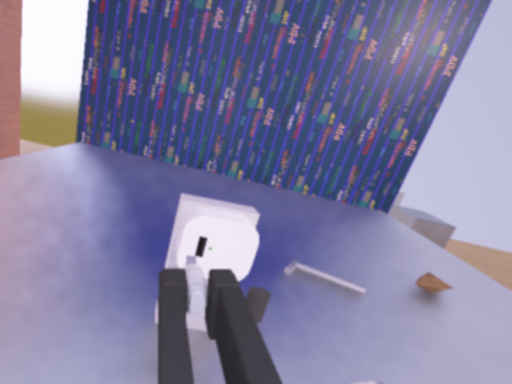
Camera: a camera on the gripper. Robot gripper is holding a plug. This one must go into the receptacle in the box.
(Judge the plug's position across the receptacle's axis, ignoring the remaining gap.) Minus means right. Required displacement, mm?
-8.0 mm
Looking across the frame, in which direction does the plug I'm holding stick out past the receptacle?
To the left.
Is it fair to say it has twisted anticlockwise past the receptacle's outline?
Yes
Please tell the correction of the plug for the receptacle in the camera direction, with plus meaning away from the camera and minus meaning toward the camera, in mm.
+4.1 mm
